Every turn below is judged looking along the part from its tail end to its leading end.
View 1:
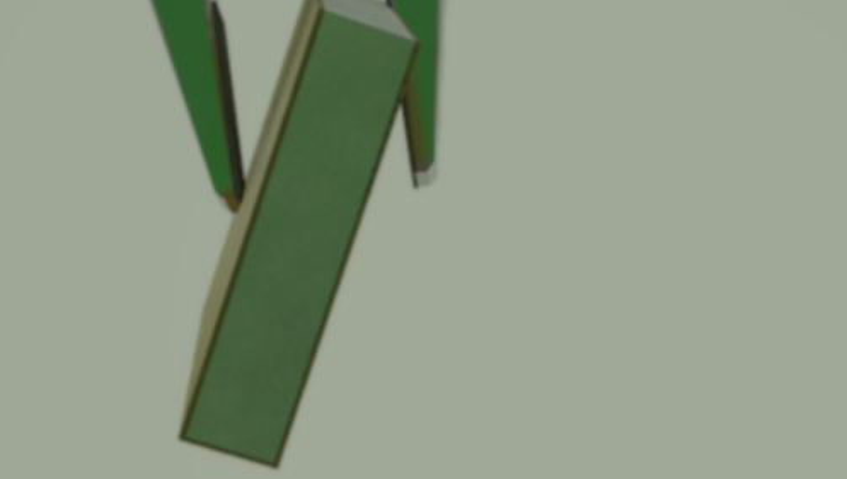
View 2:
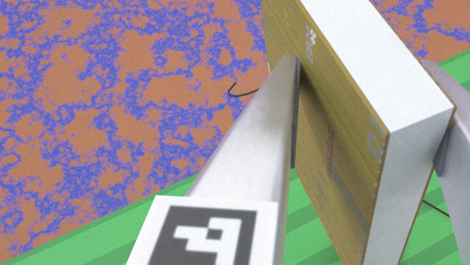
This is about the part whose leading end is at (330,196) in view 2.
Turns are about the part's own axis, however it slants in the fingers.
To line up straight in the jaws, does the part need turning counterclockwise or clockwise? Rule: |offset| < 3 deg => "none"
Clockwise

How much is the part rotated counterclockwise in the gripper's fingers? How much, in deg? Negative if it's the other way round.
27
